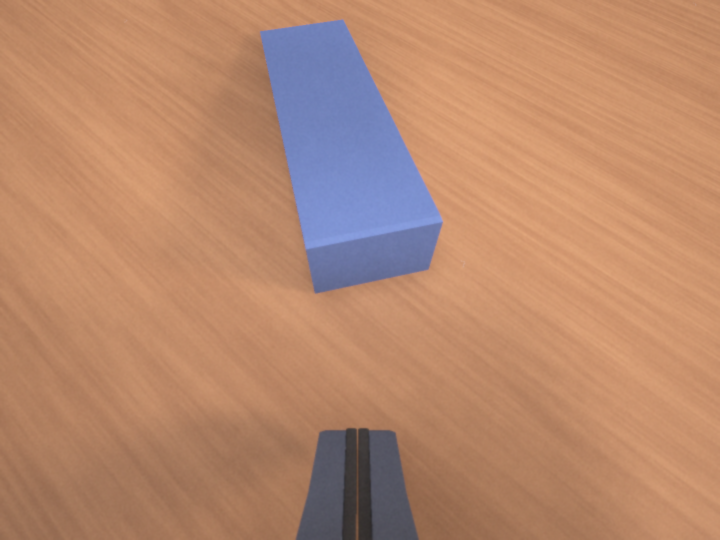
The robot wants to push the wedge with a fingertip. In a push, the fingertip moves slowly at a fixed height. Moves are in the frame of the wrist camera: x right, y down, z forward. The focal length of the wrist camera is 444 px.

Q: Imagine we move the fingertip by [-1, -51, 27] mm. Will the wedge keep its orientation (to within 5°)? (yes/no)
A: yes

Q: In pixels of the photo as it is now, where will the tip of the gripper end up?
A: [353, 220]
